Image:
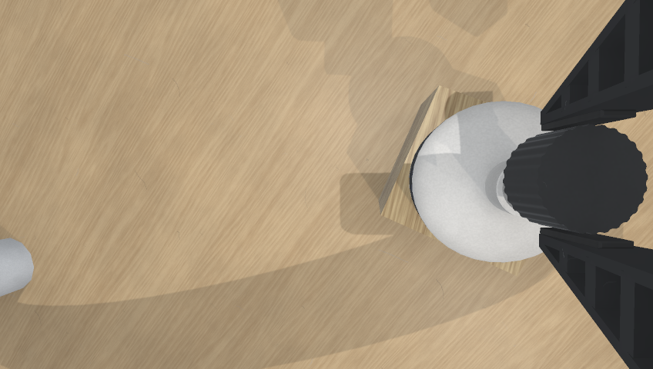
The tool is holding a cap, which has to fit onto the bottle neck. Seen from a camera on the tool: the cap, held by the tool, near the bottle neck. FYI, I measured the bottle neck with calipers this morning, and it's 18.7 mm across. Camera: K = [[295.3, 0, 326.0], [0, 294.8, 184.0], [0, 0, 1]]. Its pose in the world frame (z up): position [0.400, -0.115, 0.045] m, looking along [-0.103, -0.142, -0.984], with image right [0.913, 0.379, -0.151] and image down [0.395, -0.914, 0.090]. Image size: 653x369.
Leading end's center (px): [549, 179]
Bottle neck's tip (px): [529, 188]
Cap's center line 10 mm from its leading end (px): [580, 179]
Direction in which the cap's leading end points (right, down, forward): [0.01, -0.02, 1.00]
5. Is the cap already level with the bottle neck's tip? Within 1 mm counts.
No
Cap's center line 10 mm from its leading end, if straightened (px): [571, 181]
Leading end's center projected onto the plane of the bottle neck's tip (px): [530, 177]
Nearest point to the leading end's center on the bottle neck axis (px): [548, 191]
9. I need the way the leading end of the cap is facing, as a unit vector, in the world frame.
[-0.10, -0.12, -0.99]
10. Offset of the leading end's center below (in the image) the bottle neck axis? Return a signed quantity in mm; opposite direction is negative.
-3.3
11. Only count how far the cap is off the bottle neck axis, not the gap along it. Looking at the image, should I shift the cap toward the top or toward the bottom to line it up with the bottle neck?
Shift it toward the bottom of the image.
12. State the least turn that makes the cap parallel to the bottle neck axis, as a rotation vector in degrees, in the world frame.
[7, -10, 1]
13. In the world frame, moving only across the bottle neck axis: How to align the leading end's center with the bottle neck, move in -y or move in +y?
-y
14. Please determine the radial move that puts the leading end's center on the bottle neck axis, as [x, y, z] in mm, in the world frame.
[1.3, -3.1, 0.1]
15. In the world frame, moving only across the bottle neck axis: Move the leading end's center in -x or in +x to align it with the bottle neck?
+x
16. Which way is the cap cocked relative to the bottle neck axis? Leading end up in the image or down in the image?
Down
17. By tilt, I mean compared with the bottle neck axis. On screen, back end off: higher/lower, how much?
Higher, 4.2°
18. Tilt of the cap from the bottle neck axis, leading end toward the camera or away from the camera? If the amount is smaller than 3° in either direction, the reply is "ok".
Toward
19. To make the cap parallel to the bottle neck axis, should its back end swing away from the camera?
No
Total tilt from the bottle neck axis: 12.4°
